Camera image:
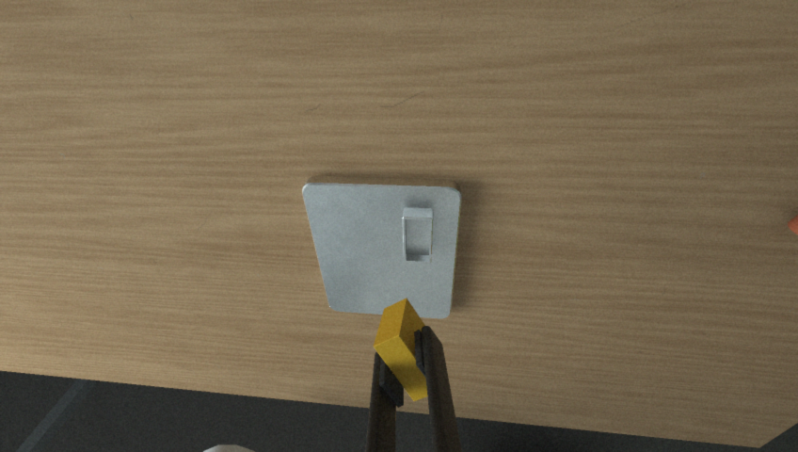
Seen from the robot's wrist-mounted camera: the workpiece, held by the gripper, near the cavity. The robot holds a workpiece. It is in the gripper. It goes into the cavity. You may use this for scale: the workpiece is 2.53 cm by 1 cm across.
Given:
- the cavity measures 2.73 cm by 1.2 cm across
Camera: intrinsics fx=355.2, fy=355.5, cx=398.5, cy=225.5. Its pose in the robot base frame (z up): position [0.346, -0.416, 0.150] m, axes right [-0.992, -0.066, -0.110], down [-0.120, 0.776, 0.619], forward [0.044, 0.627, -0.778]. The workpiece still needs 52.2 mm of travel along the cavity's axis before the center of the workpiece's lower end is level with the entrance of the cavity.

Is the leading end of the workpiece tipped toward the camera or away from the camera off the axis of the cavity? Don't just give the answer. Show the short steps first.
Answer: If it were straight, the workpiece would be seen about 55° from end-on
It's seen about 37° from end-on
Its rear end leans 55 - 37 = 18° toward the camera, so its leading end points away from the camera
Answer: away
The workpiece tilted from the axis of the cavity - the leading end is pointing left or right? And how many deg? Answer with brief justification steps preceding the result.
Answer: Leading end at (412, 328)
20 mm back along its center line: (407, 365)
If it were straight, that would be at (408, 378)
The difference has a component of 2.0 px left
At about 3.0 px/mm, that's 2.0 / 3.0 = 0.7 mm
Its rear end leans asin(0.7 / 20) = 2° that way, so its leading end points right
Answer: right, 2°
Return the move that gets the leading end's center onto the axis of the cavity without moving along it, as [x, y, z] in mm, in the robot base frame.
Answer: [1.8, 1.5, 0.0]
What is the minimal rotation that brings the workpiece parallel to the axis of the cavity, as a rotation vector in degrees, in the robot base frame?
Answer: [-18, -2, 0]
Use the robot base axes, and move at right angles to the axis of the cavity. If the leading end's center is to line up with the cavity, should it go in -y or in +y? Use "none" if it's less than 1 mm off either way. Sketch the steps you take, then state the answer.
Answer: Move right ≈ -1.8 mm, along [-1.00, -0.03, 0.00]
Move away from the camera ≈ 1.5 mm, along [-0.03, 1.00, 0.00]
y: -1.8 × -0.03 + 1.5 × 1.0 = 1.6 mm
Answer: +y
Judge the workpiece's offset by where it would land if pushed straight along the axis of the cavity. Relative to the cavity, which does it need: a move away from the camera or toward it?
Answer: away
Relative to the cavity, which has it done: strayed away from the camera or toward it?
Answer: toward
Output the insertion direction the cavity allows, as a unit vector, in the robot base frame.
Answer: [0.00, 0.00, -1.00]
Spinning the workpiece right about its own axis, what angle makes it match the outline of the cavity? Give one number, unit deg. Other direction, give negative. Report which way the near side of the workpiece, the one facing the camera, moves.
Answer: 33
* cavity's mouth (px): (417, 241)
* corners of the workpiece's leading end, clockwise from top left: (384, 308), (406, 297), (441, 347), (418, 357)
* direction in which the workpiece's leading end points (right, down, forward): [0.13, -0.35, 0.93]
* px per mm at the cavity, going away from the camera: 1.5
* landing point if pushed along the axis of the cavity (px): (421, 239)
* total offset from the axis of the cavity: 2.3 mm
